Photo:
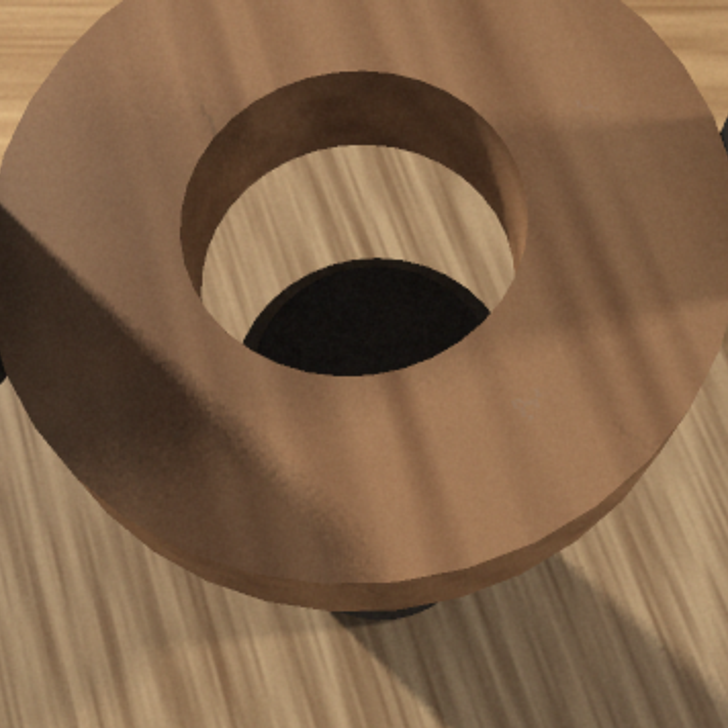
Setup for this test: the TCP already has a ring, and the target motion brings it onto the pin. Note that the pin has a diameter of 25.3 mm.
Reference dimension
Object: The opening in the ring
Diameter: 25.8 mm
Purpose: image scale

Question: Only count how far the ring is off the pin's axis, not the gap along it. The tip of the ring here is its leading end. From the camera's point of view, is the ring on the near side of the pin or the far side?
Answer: The far side.

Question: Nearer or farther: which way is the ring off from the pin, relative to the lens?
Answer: Farther

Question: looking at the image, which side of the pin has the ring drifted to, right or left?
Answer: left
